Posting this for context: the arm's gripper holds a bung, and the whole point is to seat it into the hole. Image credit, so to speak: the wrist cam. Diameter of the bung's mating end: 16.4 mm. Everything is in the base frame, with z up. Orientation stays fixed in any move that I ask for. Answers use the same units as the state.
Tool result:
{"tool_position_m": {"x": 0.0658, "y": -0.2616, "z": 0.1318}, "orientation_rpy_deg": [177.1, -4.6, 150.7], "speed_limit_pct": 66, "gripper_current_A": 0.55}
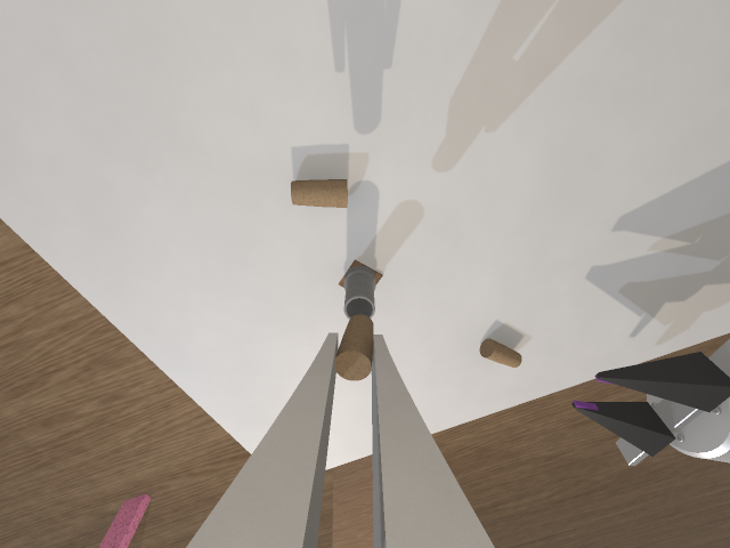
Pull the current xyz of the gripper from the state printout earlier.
{"x": 0.0658, "y": -0.2616, "z": 0.1318}
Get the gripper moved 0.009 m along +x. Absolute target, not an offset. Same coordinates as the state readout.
{"x": 0.0748, "y": -0.2616, "z": 0.1318}
